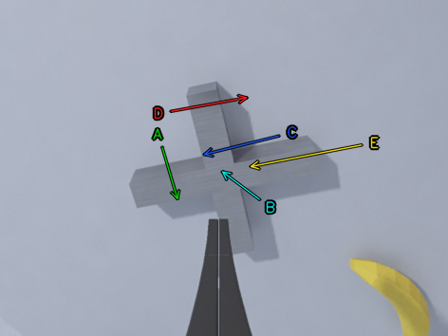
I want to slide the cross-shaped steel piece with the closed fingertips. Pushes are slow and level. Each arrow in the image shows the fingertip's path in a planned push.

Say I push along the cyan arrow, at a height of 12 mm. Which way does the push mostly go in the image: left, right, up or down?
left

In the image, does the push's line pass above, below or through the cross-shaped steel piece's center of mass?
Through it

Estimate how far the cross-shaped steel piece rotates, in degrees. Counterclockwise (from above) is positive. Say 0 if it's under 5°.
0
